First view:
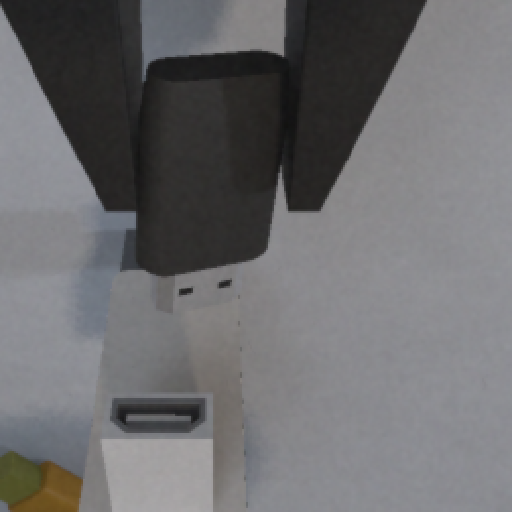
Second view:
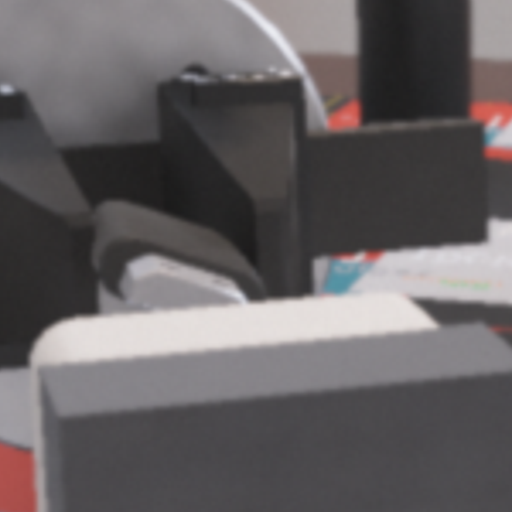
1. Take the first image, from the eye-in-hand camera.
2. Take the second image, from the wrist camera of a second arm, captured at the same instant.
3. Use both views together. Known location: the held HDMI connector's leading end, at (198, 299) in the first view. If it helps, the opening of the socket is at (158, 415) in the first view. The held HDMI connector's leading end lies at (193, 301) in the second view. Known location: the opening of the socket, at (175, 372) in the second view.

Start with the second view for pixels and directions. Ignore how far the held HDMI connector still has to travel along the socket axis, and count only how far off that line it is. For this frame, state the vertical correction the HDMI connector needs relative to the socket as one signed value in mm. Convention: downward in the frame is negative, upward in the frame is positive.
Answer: +1.4 mm
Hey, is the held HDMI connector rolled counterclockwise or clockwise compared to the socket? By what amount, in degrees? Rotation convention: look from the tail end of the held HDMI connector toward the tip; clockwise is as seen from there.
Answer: counterclockwise, 22 deg
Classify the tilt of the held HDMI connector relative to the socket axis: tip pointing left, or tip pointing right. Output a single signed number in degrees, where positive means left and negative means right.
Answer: 5
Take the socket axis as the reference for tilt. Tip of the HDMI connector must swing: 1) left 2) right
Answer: 2
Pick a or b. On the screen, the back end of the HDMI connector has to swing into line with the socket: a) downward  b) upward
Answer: b
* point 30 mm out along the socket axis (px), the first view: (149, 295)
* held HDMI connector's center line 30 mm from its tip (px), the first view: (214, 127)
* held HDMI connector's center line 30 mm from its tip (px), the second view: (165, 253)
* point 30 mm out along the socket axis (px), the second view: (124, 287)
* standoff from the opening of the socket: 27.5 mm
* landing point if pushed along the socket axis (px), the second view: (249, 379)
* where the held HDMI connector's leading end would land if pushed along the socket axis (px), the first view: (199, 408)
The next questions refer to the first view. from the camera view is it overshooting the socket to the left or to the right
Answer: to the right
